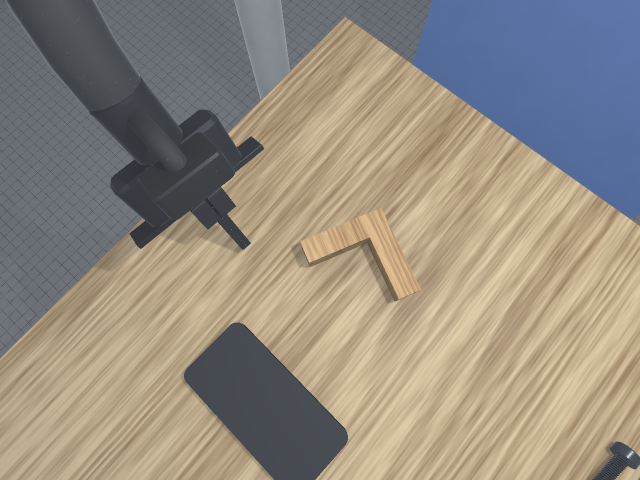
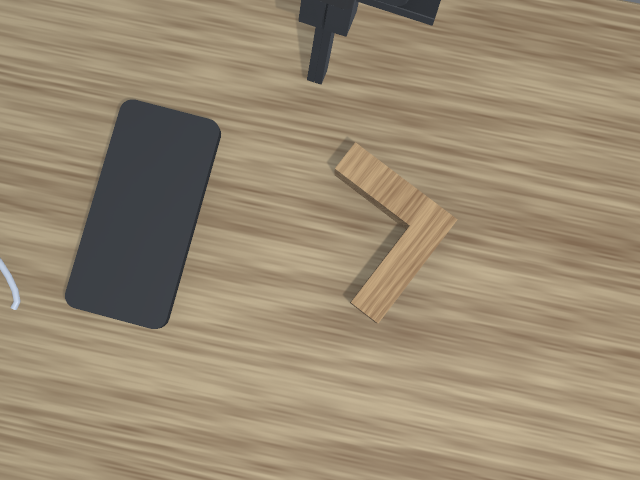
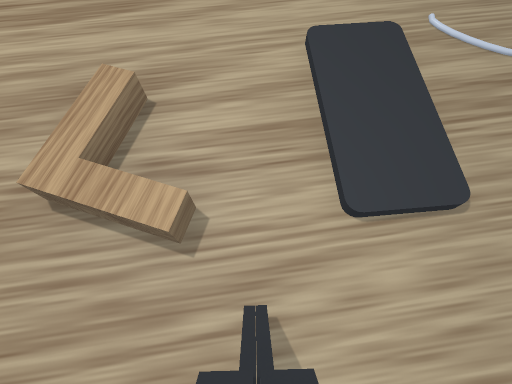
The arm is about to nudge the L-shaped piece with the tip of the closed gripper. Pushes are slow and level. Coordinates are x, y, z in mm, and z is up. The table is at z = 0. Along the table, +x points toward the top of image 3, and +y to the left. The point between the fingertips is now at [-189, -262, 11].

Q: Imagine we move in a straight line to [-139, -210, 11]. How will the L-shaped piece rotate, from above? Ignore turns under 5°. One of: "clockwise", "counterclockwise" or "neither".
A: neither
